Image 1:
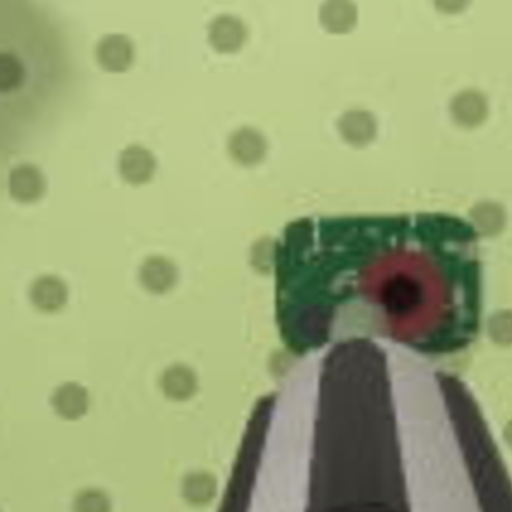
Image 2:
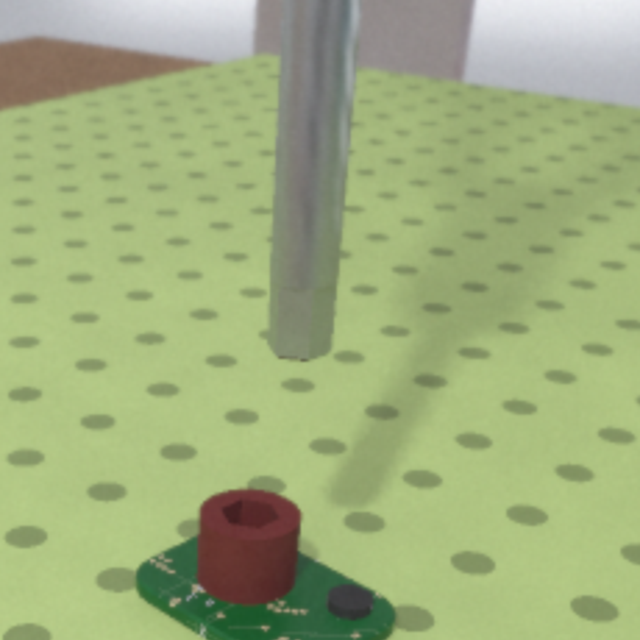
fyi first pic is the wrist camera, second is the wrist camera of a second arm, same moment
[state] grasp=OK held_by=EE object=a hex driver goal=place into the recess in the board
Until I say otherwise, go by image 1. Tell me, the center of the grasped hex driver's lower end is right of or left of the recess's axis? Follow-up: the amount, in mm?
Left, 7 mm
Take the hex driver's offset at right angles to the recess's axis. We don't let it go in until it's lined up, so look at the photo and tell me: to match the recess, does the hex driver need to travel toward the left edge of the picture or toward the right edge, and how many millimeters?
Toward the right edge, 7 mm
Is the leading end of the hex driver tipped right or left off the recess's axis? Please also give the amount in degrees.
Left, 2 degrees
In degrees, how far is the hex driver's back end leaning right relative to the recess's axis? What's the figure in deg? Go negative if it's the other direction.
2
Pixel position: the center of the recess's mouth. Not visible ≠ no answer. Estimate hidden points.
x=401, y=297
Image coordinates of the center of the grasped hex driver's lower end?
x=359, y=321
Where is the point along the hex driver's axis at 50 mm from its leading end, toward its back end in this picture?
x=362, y=383
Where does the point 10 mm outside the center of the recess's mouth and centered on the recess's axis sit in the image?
x=401, y=305
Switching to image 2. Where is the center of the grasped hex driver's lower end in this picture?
x=298, y=351
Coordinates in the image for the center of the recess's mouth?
x=250, y=513
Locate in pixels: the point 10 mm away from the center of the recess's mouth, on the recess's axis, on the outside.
x=254, y=456
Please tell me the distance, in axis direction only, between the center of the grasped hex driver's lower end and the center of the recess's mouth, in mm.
29 mm
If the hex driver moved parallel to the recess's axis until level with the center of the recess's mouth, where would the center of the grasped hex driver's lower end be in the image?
x=282, y=531
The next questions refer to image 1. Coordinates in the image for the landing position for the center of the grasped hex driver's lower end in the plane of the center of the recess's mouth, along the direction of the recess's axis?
x=362, y=296
